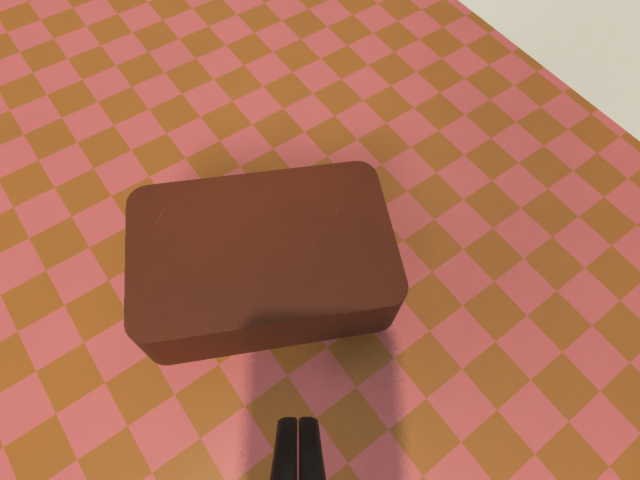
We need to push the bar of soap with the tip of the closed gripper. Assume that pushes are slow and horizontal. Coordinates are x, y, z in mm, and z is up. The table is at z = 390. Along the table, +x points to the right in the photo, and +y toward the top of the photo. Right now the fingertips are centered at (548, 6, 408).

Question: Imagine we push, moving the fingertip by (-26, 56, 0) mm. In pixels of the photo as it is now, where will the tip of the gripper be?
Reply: (214, 227)

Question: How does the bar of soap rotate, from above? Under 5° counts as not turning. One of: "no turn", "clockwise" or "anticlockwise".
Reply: clockwise
